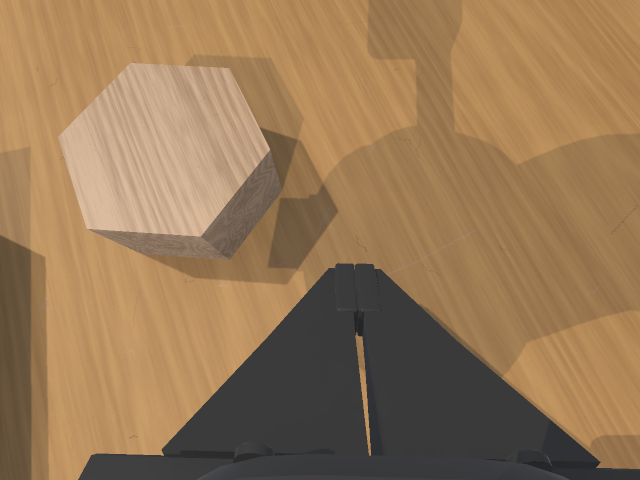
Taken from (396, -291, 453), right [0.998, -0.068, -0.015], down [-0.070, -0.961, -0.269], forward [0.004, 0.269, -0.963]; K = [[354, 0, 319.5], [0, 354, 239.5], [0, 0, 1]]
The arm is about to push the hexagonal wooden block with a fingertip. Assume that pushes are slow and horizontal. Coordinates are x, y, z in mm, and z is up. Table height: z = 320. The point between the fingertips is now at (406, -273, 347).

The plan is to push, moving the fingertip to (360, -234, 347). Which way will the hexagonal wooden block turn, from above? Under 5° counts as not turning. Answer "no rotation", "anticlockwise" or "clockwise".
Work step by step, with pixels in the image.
The push goes from (353, 275) to (202, 170).
In the image, it goes mostly left.
The center of mass is at (182, 166). Projected to the push's height, it's at (170, 152).
The push's line passes through the center of mass.
Pushing left, through the center of mass, slides it with almost no turn.
Answer: no rotation
